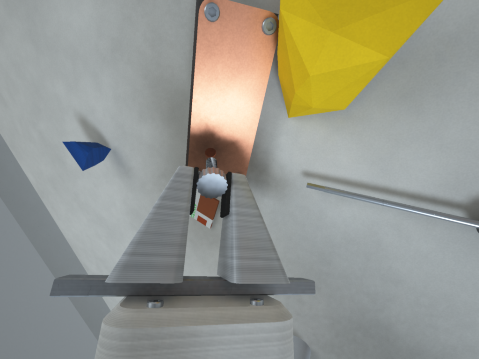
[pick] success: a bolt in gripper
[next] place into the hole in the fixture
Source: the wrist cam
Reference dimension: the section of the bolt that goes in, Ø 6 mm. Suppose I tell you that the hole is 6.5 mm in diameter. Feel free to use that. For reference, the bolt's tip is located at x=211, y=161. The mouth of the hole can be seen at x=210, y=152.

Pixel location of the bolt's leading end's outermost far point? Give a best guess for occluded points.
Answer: x=211, y=166

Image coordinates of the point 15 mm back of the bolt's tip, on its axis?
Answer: x=211, y=176

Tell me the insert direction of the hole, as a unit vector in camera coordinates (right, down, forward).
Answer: [-0.15, -0.53, 0.83]

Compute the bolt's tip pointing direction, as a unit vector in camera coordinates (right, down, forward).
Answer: [-0.12, -0.55, 0.82]

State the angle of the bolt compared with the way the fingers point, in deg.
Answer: 38.8

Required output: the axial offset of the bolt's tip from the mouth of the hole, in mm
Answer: 10.1

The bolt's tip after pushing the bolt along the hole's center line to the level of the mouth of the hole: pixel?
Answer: x=210, y=153

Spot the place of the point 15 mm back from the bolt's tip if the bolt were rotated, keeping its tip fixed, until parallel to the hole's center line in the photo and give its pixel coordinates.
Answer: x=212, y=175

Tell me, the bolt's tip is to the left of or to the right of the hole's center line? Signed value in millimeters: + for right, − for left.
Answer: 0.0

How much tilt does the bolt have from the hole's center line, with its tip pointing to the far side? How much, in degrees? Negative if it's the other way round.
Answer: -1.4

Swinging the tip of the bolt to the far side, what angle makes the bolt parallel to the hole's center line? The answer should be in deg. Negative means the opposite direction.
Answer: 1.4

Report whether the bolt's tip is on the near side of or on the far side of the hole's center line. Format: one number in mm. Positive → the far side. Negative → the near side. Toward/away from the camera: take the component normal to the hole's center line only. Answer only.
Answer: 0.5
